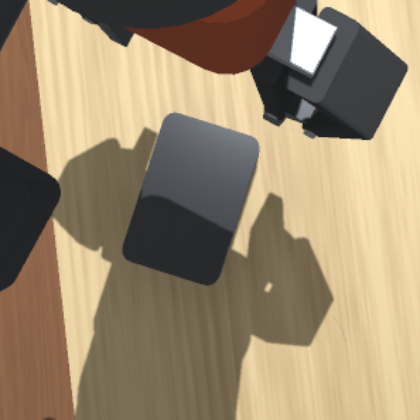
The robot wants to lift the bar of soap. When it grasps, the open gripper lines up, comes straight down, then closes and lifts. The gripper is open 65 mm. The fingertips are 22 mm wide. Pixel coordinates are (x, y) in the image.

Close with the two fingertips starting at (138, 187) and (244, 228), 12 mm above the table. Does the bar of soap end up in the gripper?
Yes
